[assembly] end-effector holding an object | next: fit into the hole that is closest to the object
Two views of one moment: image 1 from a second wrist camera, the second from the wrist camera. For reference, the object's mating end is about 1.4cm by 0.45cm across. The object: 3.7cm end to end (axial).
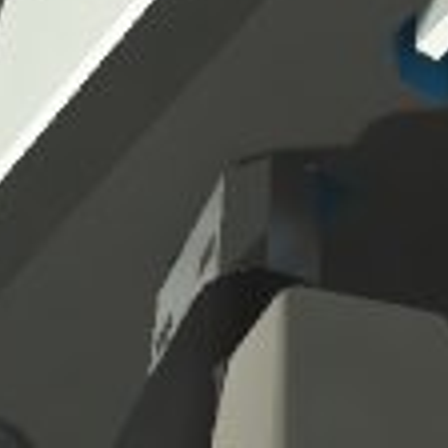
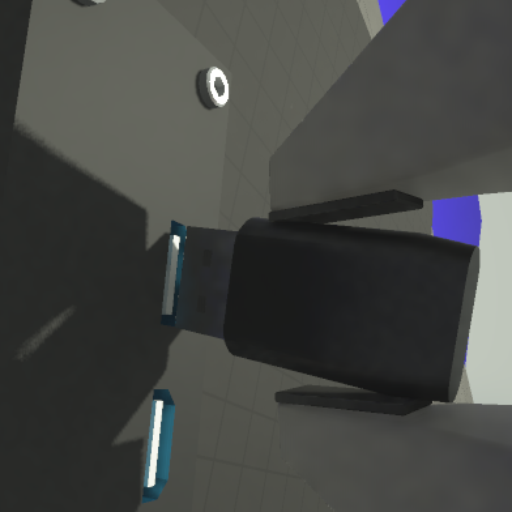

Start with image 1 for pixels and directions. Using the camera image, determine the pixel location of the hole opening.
(250, 236)
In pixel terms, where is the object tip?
(229, 244)
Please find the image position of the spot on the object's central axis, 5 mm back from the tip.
(224, 321)
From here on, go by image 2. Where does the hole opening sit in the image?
(177, 274)
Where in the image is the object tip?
(189, 277)
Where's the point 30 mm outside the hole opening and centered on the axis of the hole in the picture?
(391, 270)
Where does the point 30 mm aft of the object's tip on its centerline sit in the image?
(400, 314)
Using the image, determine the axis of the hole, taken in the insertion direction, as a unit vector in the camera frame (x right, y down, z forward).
[-0.87, 0.00, 0.50]
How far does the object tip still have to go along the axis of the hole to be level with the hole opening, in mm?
1.2 mm
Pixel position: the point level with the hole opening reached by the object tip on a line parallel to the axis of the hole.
(182, 277)
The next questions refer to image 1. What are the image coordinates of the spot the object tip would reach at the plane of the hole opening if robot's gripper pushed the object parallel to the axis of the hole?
(232, 225)
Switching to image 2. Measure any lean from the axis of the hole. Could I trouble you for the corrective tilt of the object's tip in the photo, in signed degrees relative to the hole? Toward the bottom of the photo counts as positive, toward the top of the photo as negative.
+8.6°
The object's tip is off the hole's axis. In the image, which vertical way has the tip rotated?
Up
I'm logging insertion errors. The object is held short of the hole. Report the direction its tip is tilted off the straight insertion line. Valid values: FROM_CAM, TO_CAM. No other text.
FROM_CAM
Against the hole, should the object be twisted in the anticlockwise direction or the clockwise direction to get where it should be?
clockwise
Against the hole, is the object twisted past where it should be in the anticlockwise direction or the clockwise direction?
anticlockwise
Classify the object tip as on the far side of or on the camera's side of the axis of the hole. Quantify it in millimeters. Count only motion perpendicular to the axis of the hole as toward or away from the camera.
far side, 1.2 mm
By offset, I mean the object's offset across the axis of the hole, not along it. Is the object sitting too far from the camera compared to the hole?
Yes
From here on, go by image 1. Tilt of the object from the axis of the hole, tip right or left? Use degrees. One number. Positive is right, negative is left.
-4.2
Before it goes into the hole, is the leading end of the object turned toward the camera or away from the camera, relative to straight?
away
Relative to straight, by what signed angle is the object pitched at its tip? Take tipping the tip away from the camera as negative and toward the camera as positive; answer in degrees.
-7.9°
